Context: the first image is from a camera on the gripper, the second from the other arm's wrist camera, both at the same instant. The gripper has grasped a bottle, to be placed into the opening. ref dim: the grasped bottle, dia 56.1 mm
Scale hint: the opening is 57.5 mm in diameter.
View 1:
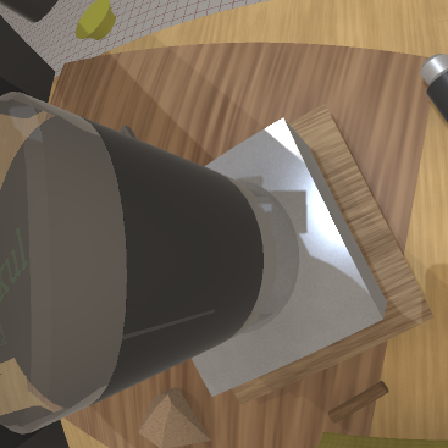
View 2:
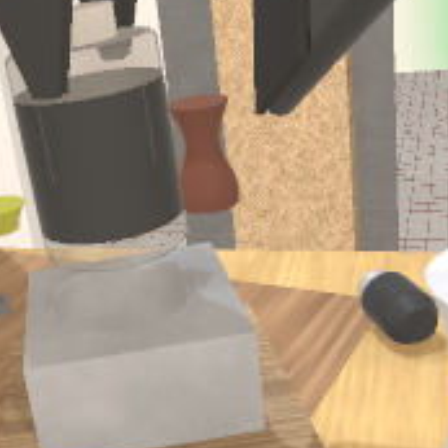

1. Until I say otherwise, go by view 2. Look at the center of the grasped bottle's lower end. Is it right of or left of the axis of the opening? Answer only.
right
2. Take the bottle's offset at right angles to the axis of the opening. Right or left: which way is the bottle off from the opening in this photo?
It's off to the right.
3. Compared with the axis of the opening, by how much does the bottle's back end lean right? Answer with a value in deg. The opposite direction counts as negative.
-1
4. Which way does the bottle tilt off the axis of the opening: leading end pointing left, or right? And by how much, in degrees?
right, 1 deg
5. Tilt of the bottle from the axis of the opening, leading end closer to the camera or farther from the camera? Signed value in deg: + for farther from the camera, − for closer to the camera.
-1
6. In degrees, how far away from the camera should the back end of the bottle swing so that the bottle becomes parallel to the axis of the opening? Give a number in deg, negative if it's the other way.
-1
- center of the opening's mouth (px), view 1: [226, 257]
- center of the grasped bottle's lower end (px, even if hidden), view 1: [203, 258]
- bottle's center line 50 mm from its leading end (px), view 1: [86, 261]
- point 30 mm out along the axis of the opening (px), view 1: [183, 259]
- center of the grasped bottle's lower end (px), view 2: [117, 244]
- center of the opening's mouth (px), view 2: [118, 294]
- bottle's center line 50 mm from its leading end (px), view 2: [94, 120]
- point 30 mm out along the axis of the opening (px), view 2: [107, 225]
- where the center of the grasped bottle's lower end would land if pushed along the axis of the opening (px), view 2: [125, 294]
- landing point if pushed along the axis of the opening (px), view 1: [232, 256]
